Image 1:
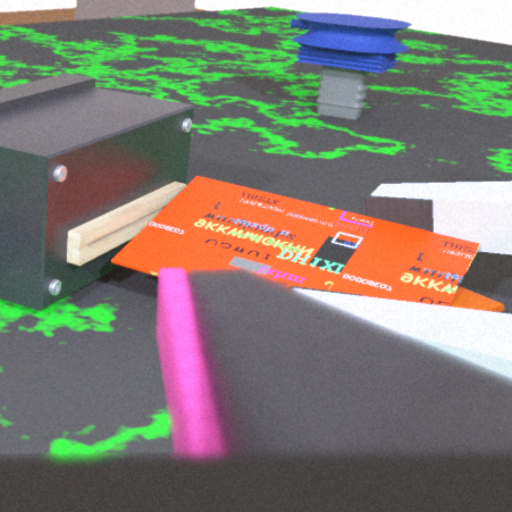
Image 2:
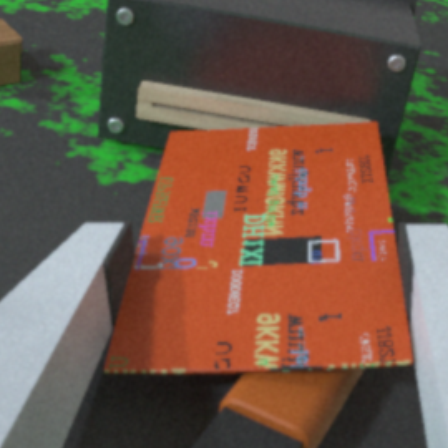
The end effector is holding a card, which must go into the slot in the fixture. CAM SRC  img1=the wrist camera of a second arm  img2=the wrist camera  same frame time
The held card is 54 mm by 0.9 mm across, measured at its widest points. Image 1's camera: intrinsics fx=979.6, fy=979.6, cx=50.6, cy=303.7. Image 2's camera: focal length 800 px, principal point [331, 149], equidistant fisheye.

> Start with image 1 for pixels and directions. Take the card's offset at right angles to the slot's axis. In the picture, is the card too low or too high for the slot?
It's too high in the picture.
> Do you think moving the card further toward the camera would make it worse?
No
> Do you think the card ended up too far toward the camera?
No
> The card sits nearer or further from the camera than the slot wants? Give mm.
Further, 4.8 mm.
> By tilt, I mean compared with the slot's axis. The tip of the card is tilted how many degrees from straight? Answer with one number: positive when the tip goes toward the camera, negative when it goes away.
+2°
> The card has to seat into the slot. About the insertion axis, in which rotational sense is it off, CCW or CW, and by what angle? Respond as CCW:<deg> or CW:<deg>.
CCW:13
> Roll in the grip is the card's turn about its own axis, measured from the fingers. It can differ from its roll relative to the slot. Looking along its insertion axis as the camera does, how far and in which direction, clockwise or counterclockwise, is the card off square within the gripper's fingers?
It's 2° counterclockwise off square in the fingers.
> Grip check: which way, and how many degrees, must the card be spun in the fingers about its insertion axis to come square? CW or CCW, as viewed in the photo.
CW 2°
